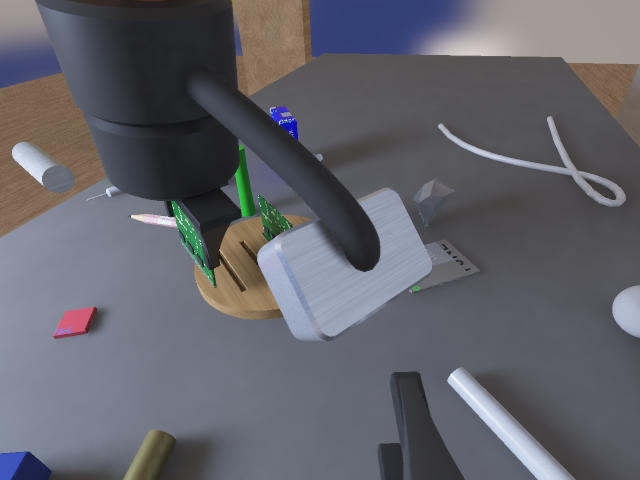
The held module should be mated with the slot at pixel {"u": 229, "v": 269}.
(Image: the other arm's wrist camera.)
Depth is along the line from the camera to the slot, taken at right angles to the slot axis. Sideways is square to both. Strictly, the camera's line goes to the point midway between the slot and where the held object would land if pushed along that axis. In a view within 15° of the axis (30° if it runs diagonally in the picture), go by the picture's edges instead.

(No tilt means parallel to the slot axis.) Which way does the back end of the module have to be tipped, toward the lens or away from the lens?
Away from the lens

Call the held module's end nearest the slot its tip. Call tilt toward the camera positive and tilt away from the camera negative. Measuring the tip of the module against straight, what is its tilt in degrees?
-9°

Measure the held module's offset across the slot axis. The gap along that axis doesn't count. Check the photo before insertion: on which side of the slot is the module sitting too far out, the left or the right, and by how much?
The left, 20.1 mm

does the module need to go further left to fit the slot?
no

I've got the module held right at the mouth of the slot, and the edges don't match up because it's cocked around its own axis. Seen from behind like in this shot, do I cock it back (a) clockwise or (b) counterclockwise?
a

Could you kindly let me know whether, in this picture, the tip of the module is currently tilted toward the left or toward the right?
The tip is tilted toward the left.

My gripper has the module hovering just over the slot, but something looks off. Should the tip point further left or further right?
Further right.
